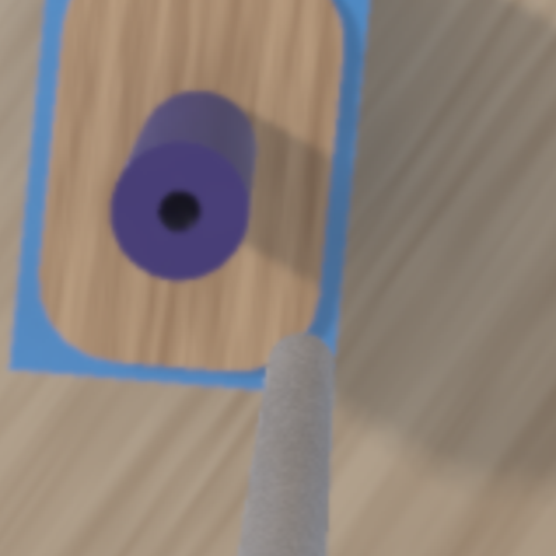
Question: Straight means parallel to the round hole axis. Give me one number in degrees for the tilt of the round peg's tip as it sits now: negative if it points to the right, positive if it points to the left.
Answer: -2°

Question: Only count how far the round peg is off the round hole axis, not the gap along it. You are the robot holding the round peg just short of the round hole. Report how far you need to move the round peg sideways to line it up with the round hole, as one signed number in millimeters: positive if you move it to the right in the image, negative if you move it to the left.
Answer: -13.4 mm

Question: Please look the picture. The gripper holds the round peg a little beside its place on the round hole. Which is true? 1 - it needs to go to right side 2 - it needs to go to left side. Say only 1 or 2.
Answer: 2

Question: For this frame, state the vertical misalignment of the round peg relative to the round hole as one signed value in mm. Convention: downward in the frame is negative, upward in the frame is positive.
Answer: +7.4 mm

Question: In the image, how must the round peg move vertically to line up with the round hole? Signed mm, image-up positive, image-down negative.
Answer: -7.4 mm

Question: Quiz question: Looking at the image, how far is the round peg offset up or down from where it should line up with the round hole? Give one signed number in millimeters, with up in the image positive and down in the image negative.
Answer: +7.4 mm
